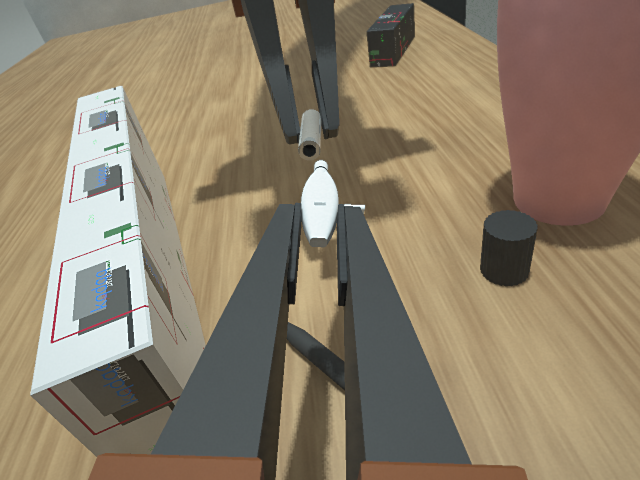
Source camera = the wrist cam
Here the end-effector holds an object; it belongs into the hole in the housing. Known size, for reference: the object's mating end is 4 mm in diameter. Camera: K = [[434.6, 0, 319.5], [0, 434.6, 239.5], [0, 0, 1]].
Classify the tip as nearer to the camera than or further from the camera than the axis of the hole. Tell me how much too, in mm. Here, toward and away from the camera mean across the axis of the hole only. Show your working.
Tip at (321, 165), hole at (309, 150)
Gap along the axis ≈ 12.0 mm
Pushed straight in, it lands at (321, 146)
Its miss has a component of 4.6 px nearer to the camera
Scale that way ≈ 2.8 px/mm
Offset = 4.6 / 2.8 = 1.6 mm
=> 1.6 mm nearer
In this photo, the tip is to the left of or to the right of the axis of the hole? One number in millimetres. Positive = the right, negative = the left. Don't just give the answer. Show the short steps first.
Tip at (321, 165), hole at (309, 150)
Gap along the axis ≈ 12.0 mm
Pushed straight in, it lands at (321, 146)
Its miss has a component of 12.2 px to the right
Scale that way ≈ 3.11 px/mm
Offset = 12.2 / 3.11 = 3.9 mm
=> 3.9
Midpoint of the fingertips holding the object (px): (319, 215)
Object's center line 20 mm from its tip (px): (319, 204)
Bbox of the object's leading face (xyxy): [314, 160, 327, 171]
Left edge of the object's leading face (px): (314, 165)
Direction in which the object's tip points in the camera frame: [0.02, -0.64, 0.76]
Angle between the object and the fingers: 0 degrees
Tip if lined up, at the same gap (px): (307, 170)
